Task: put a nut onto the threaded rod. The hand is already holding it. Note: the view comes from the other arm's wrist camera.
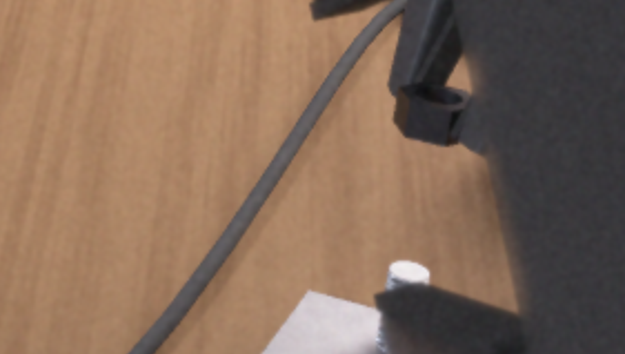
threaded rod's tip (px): [409, 270]
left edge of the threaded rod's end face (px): [389, 266]
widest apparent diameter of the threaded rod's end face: 41 px
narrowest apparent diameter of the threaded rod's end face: 18 px
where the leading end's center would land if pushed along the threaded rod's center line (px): [406, 272]
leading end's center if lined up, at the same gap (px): [435, 130]
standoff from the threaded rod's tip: 28.1 mm
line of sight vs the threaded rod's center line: 63°
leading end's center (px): [432, 131]
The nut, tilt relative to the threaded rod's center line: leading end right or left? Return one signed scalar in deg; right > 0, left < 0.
0
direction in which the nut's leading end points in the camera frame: [-0.14, 0.91, 0.39]
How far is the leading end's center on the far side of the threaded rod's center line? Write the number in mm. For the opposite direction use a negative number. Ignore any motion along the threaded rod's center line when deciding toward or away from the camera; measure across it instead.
-0.8
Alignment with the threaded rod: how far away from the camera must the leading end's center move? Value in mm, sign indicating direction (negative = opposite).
0.8
